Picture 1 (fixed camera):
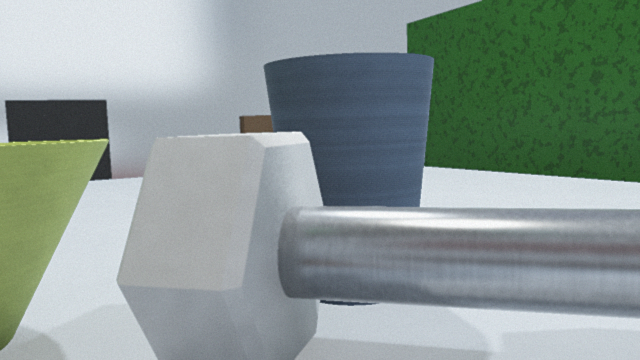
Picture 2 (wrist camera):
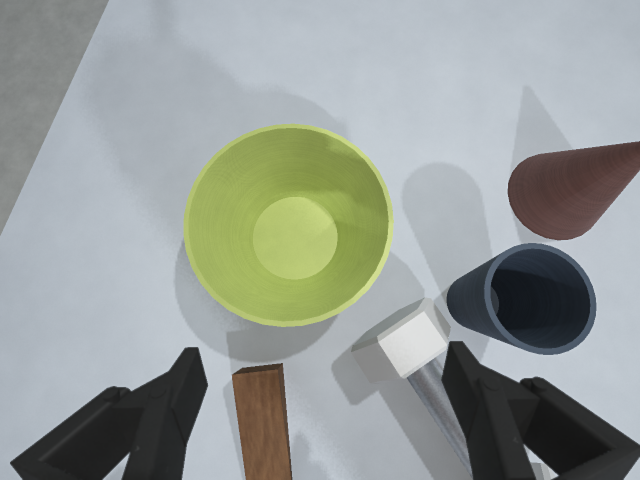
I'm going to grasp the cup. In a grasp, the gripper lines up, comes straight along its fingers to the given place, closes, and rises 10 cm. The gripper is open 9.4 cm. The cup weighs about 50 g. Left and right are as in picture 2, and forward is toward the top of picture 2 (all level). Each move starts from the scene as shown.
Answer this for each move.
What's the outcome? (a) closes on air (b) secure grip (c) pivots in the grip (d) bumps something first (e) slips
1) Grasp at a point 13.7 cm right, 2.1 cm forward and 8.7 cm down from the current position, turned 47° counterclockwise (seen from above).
b
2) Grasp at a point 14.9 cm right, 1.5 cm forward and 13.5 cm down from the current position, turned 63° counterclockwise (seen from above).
e
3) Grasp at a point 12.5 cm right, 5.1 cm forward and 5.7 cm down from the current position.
b
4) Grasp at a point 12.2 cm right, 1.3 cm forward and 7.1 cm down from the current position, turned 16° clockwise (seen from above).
b
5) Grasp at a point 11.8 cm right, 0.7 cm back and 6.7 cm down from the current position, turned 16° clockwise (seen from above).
e
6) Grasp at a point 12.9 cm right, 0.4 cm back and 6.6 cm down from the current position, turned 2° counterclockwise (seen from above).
e
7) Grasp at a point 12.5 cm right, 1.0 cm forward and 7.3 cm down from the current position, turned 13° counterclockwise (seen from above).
b
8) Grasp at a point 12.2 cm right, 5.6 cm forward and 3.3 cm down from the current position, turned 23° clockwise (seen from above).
a
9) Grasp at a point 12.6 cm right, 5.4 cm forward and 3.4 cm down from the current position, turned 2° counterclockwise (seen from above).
a
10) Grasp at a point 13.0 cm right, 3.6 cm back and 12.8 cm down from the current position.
d
